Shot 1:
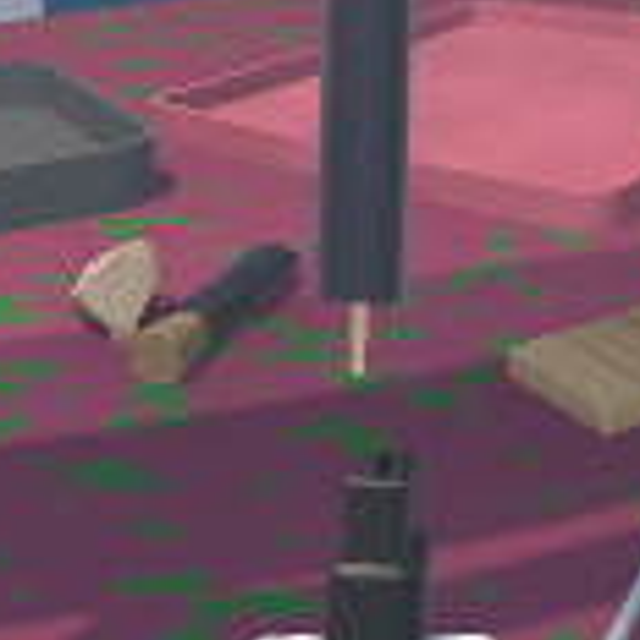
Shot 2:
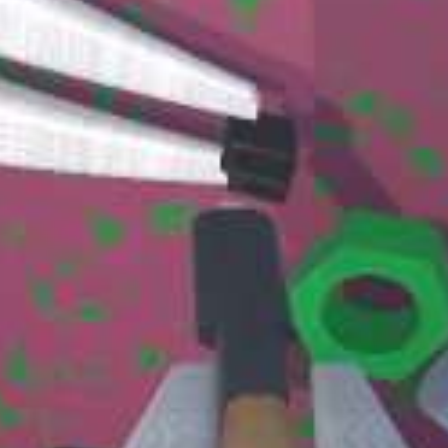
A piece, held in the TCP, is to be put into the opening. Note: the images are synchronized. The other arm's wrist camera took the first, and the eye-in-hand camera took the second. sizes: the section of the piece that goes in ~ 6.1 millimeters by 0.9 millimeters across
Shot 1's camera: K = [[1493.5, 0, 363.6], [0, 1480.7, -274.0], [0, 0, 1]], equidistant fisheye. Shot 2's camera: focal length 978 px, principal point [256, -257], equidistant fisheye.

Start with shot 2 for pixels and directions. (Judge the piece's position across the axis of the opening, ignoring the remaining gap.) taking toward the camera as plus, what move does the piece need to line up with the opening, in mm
-3.2 mm

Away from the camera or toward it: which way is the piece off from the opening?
toward

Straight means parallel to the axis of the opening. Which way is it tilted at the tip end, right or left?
left

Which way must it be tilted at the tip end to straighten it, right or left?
right

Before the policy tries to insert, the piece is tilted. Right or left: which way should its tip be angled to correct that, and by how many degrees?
Right, 5 degrees

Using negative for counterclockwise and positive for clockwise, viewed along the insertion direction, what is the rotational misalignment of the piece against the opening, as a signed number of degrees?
-13°

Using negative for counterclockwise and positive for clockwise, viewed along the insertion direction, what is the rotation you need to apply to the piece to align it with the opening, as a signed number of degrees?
+13°

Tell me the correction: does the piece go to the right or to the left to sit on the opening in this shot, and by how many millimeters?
To the right, 4.8 millimeters

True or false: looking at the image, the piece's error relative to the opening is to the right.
False
